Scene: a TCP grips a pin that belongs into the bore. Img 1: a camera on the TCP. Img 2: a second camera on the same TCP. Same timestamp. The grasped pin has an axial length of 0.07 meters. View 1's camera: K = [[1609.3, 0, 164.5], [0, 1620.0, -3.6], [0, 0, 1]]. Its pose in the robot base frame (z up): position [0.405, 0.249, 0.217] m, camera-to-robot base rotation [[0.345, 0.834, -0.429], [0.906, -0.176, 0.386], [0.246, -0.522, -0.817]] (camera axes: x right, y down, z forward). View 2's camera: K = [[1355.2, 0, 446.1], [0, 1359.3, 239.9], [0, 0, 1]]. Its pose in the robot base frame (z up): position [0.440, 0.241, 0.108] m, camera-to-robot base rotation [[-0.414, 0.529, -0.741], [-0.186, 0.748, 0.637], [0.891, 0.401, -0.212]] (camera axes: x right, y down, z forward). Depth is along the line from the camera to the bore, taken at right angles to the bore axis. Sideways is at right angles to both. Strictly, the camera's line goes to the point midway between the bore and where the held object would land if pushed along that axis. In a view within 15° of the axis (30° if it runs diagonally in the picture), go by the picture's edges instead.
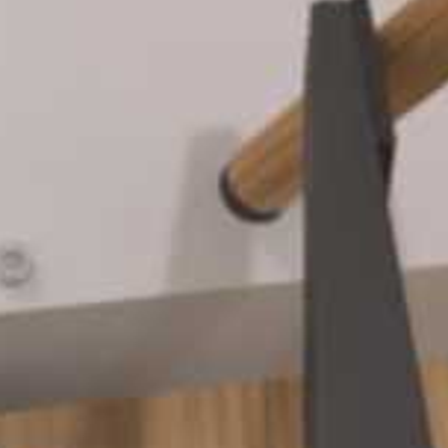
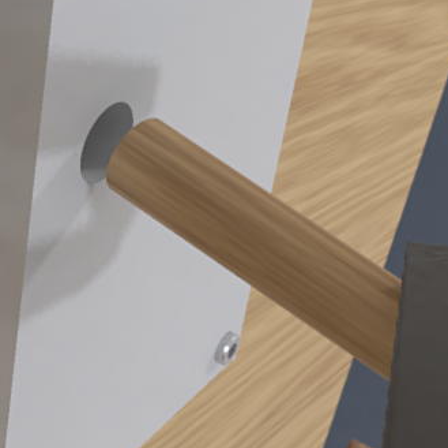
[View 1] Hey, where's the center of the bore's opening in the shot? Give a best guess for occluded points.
[254, 189]
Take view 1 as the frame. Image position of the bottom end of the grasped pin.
[261, 176]
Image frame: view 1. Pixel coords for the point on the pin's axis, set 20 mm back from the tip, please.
[333, 118]
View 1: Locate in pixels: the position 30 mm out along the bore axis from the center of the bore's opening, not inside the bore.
[333, 74]
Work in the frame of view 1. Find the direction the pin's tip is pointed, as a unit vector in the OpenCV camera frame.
[-0.36, 0.42, 0.83]
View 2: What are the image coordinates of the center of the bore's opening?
[107, 143]
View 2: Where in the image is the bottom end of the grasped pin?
[136, 154]
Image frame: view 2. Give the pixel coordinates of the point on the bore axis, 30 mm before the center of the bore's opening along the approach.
[350, 255]
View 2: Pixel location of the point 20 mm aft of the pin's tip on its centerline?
[281, 253]
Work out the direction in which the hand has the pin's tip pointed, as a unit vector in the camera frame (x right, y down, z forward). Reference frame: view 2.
[-0.81, -0.53, 0.25]
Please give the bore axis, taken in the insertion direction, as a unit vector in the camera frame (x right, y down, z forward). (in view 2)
[-0.89, -0.40, 0.21]
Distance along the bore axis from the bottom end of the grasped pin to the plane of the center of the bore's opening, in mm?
3.6 mm
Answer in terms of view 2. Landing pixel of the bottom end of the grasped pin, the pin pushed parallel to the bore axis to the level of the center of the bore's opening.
[107, 141]
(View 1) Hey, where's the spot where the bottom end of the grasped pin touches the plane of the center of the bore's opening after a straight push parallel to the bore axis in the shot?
[253, 189]
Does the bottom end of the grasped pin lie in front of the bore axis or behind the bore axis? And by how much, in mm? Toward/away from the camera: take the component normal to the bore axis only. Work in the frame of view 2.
0.1 mm in front
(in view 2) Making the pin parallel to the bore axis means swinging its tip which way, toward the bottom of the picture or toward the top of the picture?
Down
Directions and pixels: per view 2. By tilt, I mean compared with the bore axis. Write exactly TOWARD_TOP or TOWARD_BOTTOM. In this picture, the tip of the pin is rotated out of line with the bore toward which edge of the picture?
TOWARD_TOP
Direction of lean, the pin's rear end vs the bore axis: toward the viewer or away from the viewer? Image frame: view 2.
Toward
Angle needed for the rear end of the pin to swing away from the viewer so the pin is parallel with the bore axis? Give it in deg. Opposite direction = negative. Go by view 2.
+2
